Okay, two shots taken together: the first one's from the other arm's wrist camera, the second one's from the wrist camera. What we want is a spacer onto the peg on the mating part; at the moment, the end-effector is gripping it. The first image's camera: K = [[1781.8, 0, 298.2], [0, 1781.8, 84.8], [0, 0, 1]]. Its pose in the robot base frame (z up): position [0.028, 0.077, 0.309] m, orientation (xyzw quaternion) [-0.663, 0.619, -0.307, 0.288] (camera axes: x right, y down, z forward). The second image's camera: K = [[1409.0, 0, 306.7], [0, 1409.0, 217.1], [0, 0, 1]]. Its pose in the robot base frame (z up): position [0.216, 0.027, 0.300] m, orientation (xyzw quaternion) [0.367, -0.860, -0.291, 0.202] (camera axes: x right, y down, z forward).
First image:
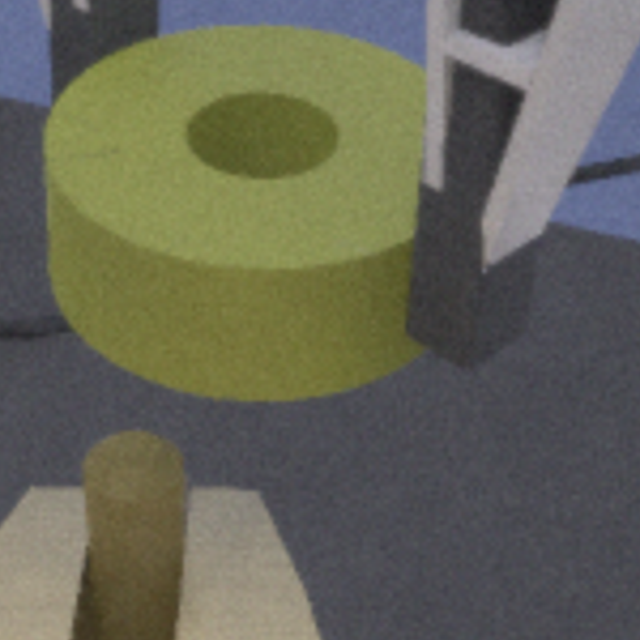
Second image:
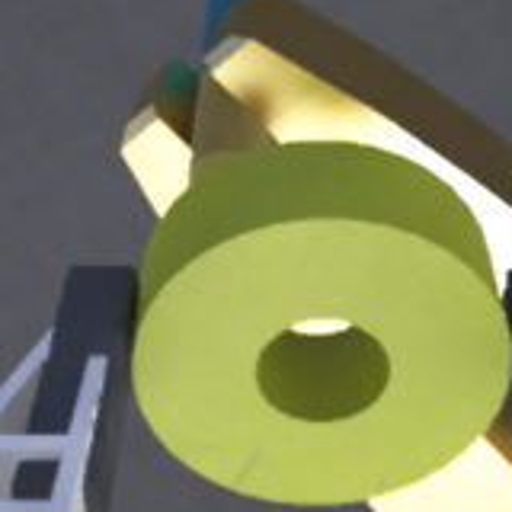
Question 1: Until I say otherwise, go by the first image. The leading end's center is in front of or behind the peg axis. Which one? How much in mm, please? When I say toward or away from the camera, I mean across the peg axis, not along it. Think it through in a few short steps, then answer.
The first image: leading end at [258, 262], peg at [132, 450]
The second image: leading end at [318, 284], peg at [225, 194]
Let g be the gap along the axis, d the offset away from the first image's camera, and s the offset to the right in the first image
s ≈ 11.5 mm
In the first image it looks 14.8 mm out along the axis: 0.74 g + 0.67 d - 0.03 s = 14.8
In the second image it looks 8.0 mm out along the axis: 0.57 g - 0.48 d - 0.66 s = 8.0
Solving: g = 24.0 mm, d = -3.9 mm
Final answer: In front, 3.9 mm
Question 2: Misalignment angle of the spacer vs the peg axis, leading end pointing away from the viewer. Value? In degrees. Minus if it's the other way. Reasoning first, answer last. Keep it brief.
Leading end at [258, 262]
10 mm back along its center line: [261, 165]
If it were straight, that would be at [258, 163]
The difference has a component of 1.8 px toward the viewer
At about 6.79 px/mm, that's 1.8 / 6.79 = 0.3 mm
Its back end leans asin(0.3 / 10) = 2° that way, so its leading end points away from the viewer
Final answer: 2
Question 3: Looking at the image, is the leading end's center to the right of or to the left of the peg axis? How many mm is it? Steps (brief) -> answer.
Leading end at [258, 262], peg at [132, 450]
Gap along the axis ≈ 24.1 mm
Pushed straight on, it lands at [258, 474]
Its miss has a component of 125.1 px to the right
Scale that way ≈ 10.88 px/mm
Offset = 125.1 / 10.88 = 11.5 mm
Final answer: Right, 11.5 mm
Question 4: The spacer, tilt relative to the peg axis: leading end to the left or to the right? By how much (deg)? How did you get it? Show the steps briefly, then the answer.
Leading end at [258, 262]
10 mm back along its center line: [261, 165]
If it were straight, that would be at [258, 163]
The difference has a component of 3.0 px to the right
At about 12.26 px/mm, that's 3.0 / 12.26 = 0.2 mm
Its back end leans asin(0.2 / 10) = 1° that way, so its leading end points to the left
Final answer: Left, 1°
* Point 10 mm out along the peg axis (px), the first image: [128, 366]
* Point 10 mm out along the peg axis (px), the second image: [221, 246]
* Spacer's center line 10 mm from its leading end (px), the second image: [321, 350]
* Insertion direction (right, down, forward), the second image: [0.01, -0.58, 0.81]
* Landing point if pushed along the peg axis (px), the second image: [318, 152]
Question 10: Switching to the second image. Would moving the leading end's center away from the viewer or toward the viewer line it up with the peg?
Away
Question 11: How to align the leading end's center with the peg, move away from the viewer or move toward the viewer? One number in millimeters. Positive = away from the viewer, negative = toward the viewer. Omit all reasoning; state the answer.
6.4
